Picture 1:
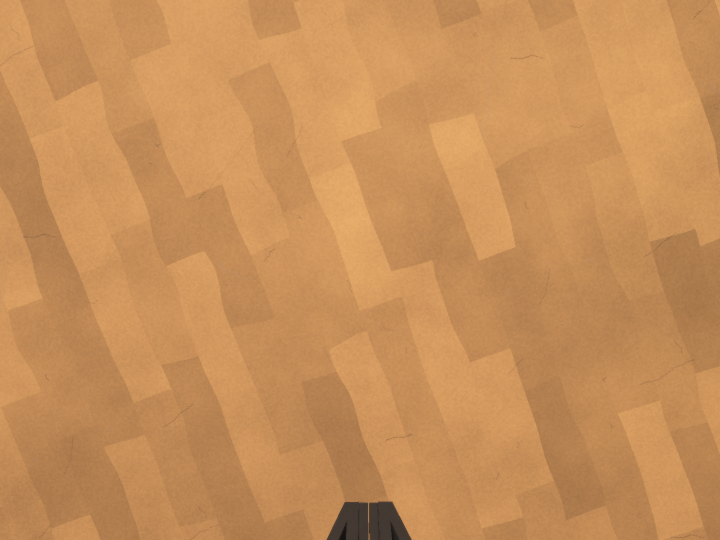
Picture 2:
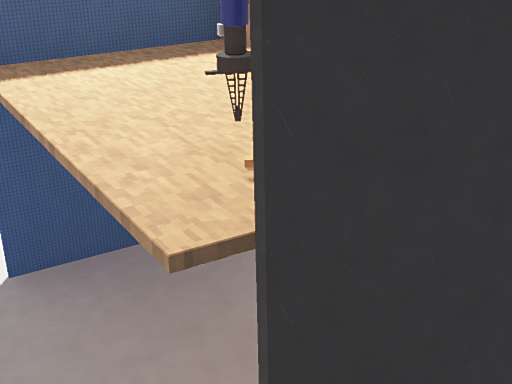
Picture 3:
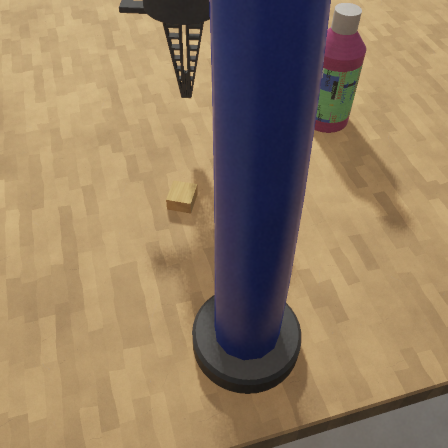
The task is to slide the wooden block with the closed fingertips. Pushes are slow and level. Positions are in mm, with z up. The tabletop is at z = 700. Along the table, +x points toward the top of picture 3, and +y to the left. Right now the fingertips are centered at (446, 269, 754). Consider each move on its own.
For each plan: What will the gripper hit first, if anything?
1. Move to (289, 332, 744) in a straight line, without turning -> Nothing
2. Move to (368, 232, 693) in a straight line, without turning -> The table
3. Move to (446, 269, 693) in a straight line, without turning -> The table
